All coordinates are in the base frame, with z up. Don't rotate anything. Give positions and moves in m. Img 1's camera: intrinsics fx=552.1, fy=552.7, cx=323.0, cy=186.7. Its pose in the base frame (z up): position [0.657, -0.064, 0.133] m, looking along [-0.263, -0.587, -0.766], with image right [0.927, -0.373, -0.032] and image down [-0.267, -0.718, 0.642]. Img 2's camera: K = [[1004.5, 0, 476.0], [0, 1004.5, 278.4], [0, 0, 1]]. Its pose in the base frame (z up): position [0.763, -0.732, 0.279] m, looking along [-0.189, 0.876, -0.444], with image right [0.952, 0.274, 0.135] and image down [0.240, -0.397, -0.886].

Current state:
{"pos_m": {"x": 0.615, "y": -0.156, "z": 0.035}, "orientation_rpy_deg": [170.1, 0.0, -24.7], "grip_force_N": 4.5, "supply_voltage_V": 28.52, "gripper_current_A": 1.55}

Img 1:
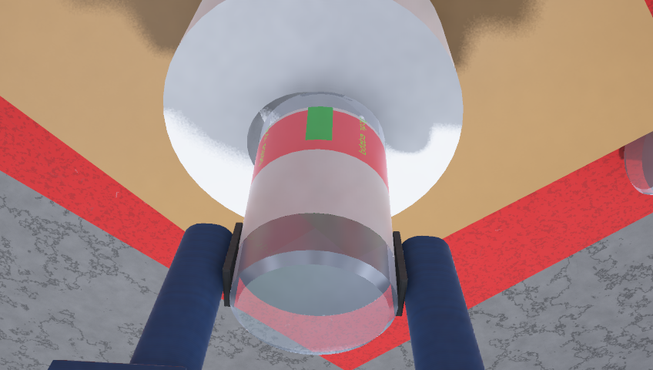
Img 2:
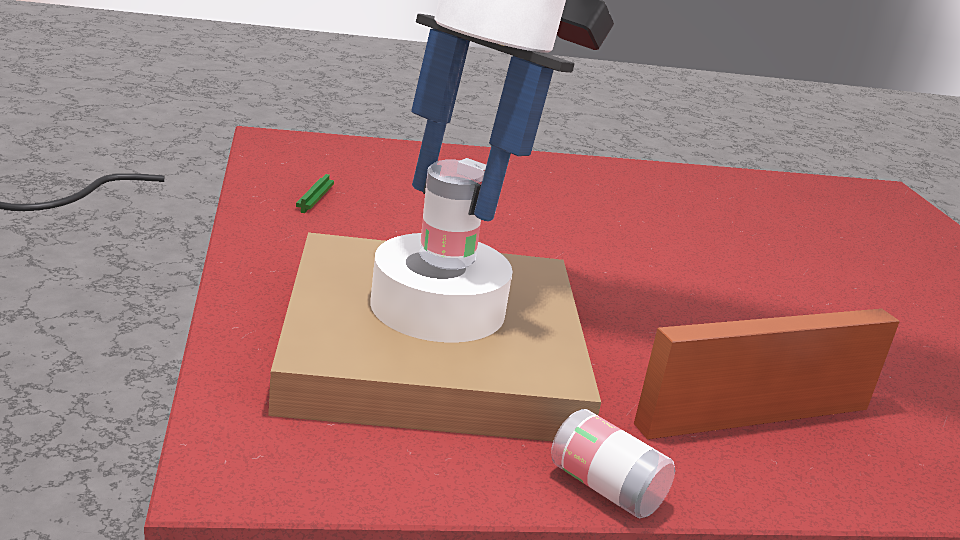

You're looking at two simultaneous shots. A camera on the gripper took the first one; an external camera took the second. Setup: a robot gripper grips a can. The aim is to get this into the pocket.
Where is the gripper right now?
{"x": 0.615, "y": -0.156, "z": 0.035}
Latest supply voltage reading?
28.52 V
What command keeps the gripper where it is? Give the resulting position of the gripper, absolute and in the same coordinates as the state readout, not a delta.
{"x": 0.615, "y": -0.156, "z": 0.035}
